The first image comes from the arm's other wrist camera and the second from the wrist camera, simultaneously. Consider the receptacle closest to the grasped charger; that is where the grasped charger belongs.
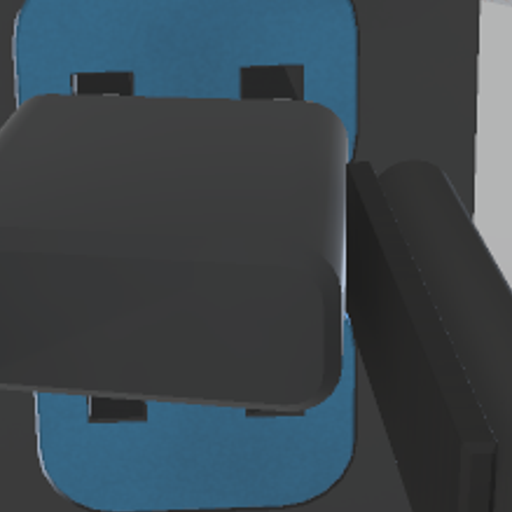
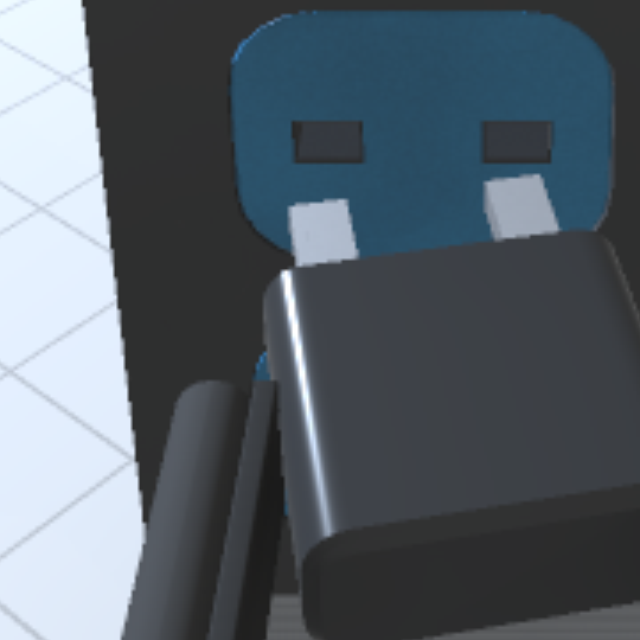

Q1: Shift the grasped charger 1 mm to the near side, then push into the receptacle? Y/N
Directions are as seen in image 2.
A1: No. Swing the grasped charger's back end 12 deg left, pivoting on its tip. Then make that move, and guide it straight in.

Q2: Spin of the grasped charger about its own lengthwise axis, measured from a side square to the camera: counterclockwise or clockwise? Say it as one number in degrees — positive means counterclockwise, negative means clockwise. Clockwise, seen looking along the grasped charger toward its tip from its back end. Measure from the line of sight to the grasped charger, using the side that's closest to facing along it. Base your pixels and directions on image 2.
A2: -10

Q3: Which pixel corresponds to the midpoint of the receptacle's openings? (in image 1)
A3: [187, 90]

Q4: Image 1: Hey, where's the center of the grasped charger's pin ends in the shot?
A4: [195, 111]

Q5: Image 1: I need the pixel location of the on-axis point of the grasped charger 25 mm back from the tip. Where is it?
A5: [164, 191]

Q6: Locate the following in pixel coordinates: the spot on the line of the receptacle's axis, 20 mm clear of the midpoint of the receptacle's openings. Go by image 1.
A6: [198, 149]

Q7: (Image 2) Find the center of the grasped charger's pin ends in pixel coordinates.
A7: [415, 201]

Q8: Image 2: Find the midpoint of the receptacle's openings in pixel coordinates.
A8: [422, 142]

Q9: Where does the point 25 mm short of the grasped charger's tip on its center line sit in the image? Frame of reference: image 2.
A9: [455, 357]

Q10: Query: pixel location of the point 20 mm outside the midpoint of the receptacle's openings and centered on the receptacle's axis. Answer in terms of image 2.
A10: [415, 252]

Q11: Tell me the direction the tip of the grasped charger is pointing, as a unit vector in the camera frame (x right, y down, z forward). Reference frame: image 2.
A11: [-0.20, -0.47, 0.86]

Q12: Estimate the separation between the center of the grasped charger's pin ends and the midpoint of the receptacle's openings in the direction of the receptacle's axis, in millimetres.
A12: 10 mm

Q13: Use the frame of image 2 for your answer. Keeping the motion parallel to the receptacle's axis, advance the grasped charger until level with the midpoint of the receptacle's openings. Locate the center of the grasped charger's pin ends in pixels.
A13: [418, 148]

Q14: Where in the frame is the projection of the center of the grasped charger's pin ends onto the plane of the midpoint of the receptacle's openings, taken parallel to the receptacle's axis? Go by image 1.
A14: [190, 84]

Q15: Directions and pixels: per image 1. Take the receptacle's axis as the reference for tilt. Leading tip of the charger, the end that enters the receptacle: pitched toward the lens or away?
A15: Away

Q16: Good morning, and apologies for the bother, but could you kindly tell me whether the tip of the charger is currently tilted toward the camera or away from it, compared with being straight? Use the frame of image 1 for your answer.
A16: Away
